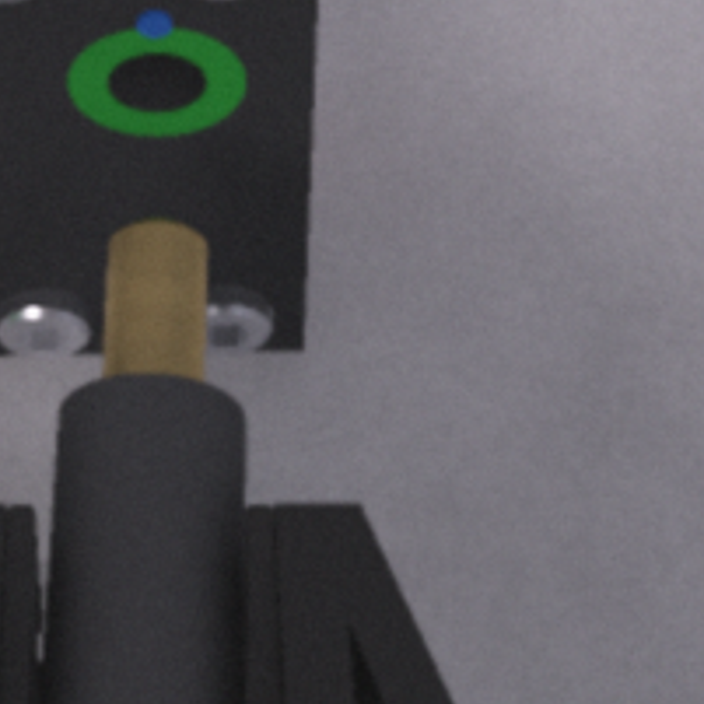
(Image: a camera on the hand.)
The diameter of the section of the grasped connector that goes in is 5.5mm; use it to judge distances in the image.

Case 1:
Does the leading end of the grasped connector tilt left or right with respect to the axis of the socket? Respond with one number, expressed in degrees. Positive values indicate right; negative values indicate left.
2
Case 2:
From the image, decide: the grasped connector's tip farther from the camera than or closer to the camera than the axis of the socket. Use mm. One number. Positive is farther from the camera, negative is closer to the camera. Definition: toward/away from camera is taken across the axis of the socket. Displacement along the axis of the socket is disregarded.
0.7
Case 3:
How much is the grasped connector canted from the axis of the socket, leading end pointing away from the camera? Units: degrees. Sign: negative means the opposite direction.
-1
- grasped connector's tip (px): (158, 236)
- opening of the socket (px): (157, 82)
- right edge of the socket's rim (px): (207, 82)
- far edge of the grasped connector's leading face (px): (158, 254)
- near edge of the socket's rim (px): (156, 51)
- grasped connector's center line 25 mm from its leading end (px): (142, 688)
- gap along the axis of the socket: 10.1 mm
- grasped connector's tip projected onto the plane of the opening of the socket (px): (157, 90)
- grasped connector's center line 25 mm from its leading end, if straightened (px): (161, 684)
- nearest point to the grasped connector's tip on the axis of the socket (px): (158, 228)
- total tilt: 3 degrees
